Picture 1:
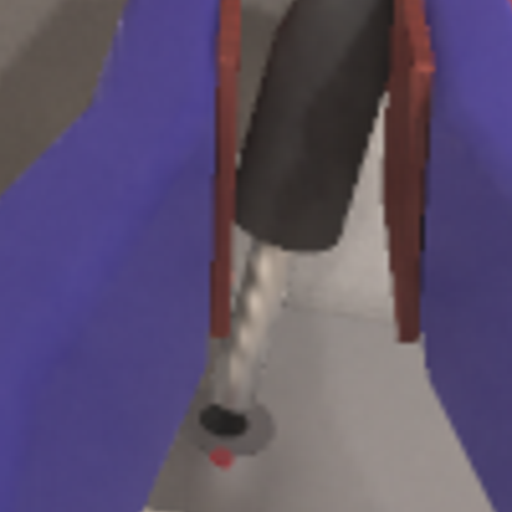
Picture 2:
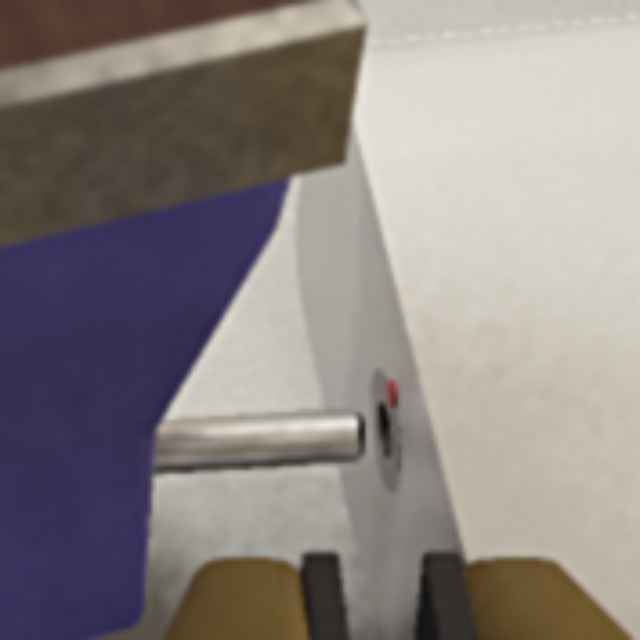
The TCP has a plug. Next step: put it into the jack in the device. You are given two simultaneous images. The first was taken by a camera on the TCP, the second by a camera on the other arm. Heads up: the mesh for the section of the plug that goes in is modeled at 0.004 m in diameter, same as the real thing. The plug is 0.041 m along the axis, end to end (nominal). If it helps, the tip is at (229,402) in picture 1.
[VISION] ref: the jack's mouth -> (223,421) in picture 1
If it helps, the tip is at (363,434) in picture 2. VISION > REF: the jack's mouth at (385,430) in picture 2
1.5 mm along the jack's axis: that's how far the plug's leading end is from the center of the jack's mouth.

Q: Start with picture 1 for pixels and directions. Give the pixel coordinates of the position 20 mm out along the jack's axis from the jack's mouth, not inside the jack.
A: (265,216)
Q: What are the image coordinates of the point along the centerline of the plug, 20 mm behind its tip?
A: (289,197)
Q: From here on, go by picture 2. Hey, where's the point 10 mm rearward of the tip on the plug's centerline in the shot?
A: (226,443)
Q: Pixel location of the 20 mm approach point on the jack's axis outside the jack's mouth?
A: (112,462)
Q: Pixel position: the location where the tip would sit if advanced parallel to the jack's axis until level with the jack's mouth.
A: (383,432)
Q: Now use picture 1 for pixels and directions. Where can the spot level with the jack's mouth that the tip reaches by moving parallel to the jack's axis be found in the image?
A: (226,417)
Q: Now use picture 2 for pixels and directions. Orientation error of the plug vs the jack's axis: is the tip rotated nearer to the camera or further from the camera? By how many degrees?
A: 3.6 deg nearer
